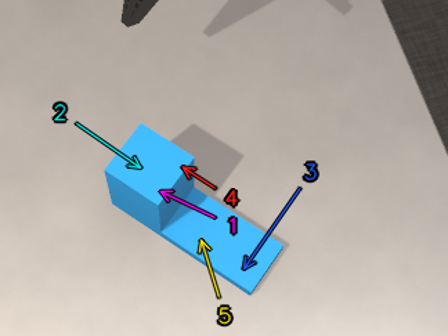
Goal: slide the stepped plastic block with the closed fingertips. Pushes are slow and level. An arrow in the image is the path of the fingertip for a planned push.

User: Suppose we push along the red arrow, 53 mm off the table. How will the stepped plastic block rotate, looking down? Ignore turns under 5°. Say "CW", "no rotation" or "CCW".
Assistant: CCW
